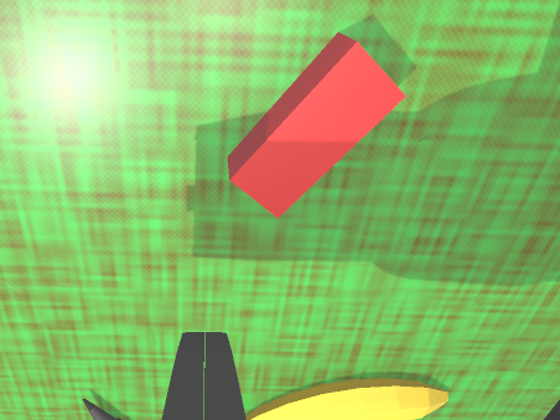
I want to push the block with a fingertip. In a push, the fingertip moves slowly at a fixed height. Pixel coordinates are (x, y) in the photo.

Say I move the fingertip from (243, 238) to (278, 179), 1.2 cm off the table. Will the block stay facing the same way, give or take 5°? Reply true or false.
true
